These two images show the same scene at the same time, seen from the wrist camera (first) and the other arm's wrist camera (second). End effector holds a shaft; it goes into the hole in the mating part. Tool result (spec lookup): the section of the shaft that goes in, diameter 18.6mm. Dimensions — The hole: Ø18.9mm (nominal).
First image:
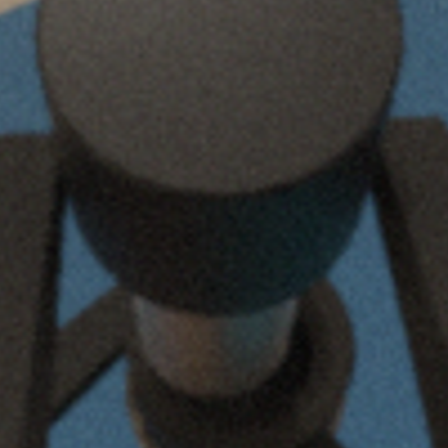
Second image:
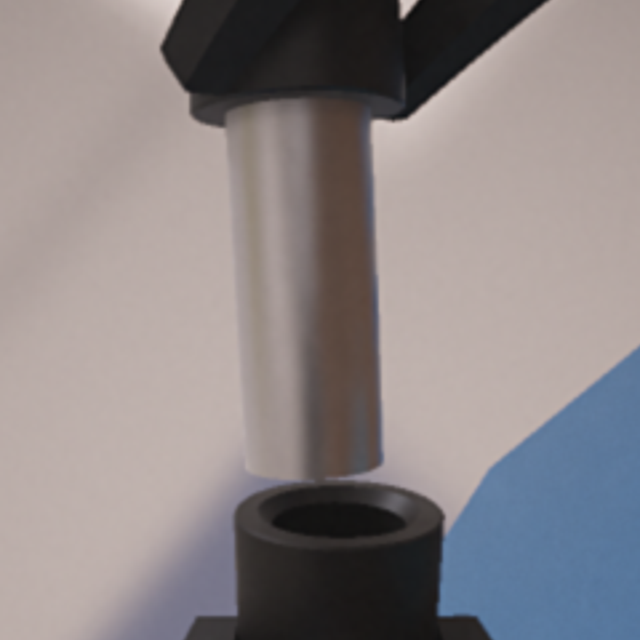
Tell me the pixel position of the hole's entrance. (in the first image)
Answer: [241, 347]
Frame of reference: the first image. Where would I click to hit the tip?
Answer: [214, 324]
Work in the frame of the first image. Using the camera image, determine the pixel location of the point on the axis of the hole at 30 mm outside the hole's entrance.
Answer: [248, 288]
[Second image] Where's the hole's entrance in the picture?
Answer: [339, 509]
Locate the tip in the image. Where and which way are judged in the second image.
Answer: [314, 463]
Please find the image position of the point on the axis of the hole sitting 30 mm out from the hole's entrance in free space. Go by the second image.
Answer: [341, 291]
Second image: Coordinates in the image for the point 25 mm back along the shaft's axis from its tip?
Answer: [305, 276]
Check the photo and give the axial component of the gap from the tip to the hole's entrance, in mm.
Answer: 7.0
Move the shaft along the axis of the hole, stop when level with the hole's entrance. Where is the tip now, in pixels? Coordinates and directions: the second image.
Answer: [314, 512]
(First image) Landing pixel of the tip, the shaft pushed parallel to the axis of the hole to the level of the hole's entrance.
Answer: [214, 336]
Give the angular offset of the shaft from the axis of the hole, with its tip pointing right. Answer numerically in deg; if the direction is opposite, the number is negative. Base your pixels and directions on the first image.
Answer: 0.2
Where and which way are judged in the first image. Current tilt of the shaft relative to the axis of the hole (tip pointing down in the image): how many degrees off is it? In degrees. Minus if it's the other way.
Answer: 3.7
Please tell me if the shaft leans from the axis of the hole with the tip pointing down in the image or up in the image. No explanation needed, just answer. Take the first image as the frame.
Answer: down
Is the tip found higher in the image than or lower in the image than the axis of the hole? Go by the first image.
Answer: higher
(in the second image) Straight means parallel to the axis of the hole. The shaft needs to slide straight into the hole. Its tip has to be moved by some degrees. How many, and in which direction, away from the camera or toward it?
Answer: 2.4 degrees, away from the camera.
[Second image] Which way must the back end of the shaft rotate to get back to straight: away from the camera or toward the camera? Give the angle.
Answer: Toward the camera, 2.4°
